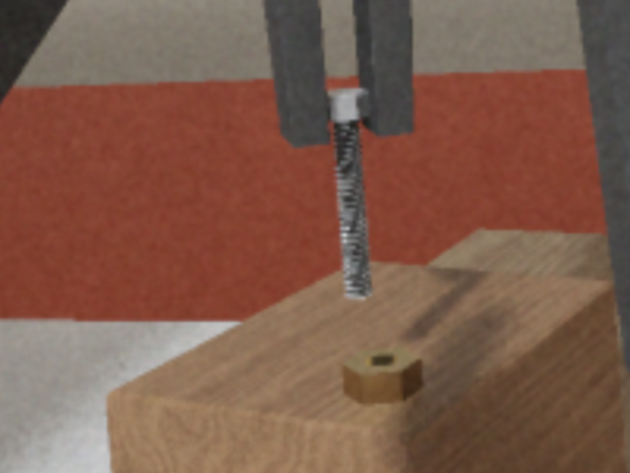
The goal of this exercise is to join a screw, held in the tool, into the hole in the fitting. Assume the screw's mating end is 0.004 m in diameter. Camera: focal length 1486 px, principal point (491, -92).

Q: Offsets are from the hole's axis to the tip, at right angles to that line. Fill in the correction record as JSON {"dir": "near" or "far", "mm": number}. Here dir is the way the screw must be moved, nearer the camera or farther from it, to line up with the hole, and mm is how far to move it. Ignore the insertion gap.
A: {"dir": "near", "mm": 3.3}
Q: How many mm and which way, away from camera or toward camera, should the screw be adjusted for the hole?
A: 3.3 mm toward the camera.
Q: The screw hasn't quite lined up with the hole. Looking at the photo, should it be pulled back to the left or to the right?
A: It should be pulled back to the right.
